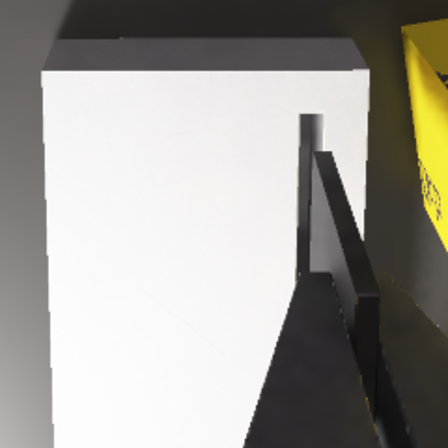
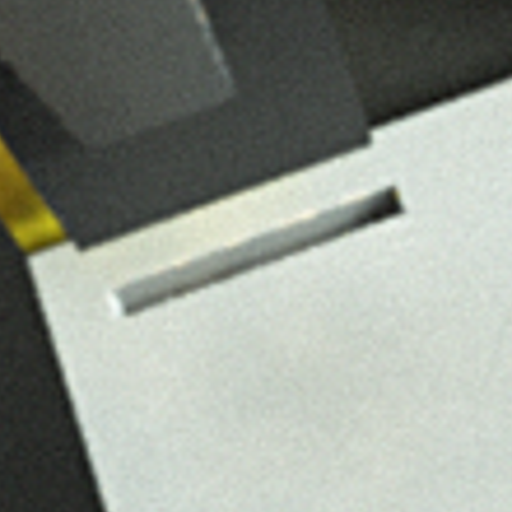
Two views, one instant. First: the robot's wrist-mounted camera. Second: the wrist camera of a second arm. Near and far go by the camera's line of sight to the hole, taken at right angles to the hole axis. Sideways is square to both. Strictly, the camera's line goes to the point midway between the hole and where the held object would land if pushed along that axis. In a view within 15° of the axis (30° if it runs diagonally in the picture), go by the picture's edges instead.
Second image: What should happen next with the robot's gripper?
It's lined up and straight, so push it straight in.

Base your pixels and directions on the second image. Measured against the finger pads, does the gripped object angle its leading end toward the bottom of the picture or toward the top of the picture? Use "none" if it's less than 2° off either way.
none
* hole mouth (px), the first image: [309, 207]
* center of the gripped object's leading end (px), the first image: [319, 248]
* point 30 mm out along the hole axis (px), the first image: [345, 339]
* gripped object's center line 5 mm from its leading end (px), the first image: [324, 269]
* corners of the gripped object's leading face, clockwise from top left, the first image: [312, 150], [331, 150], [325, 343], [307, 343]
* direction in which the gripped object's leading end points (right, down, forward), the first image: [0.01, -0.23, 0.97]
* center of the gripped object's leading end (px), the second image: [224, 189]
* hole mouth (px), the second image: [257, 250]
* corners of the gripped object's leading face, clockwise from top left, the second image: [72, 232], [366, 124], [375, 146], [79, 255]
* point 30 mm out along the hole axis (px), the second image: [159, 56]
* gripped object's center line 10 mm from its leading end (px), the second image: [191, 125]
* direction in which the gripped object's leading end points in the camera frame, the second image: [0.05, 0.36, 0.93]
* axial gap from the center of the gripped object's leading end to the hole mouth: 11.2 mm
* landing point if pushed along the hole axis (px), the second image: [257, 253]
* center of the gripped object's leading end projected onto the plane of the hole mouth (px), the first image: [307, 206]
